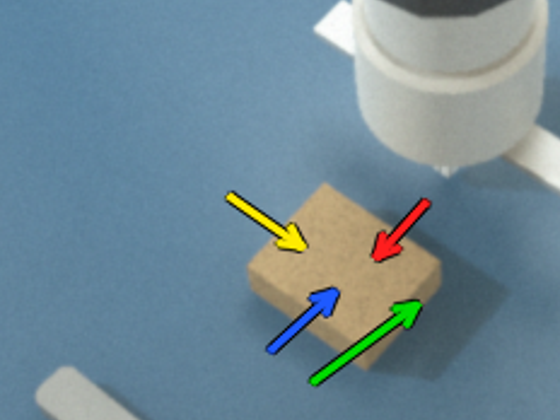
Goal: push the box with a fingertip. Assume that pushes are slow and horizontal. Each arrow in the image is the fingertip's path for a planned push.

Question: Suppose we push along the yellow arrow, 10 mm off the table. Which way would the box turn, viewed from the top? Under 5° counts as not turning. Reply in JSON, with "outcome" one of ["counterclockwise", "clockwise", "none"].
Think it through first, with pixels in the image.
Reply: The push goes from (230, 197) to (301, 246).
In the image, it goes mostly right.
The center of mass is at (344, 275).
The push's line passes through the center of mass.
Pushing right, through the center of mass, slides it with almost no turn.
Answer: {"outcome": "none"}
